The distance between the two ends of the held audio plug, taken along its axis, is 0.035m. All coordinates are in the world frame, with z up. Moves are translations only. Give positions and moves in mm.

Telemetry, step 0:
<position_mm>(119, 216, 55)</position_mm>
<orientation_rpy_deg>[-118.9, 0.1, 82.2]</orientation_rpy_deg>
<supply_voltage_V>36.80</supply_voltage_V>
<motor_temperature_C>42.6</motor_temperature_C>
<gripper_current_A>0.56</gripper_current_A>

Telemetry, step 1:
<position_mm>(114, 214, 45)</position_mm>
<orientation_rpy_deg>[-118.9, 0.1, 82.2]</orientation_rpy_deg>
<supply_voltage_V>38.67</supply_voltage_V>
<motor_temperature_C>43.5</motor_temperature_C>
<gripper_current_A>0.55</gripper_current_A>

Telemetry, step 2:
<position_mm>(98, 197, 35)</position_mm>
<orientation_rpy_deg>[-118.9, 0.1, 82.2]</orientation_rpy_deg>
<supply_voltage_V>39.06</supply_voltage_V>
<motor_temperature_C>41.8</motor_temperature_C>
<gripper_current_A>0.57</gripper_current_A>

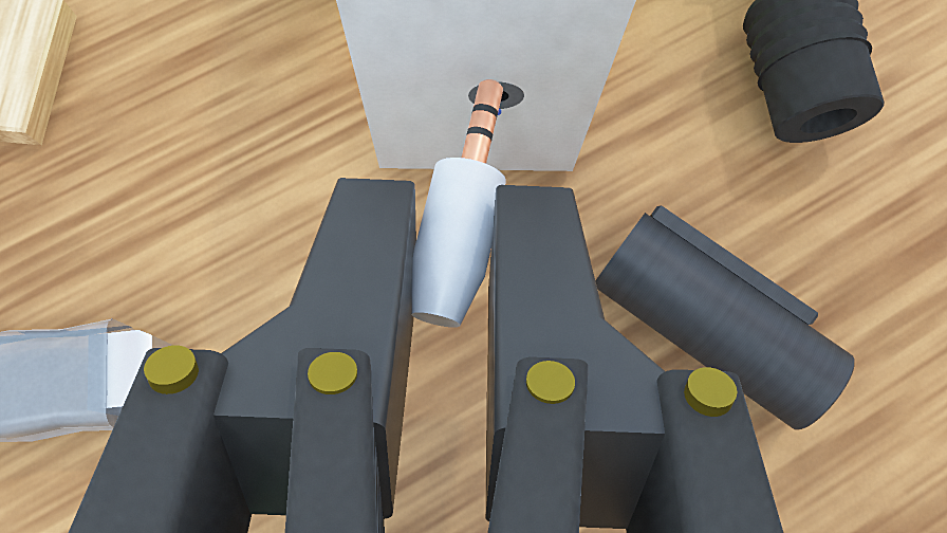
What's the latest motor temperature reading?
41.8 C
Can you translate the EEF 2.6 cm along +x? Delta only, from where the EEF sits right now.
(26, 0, 0)
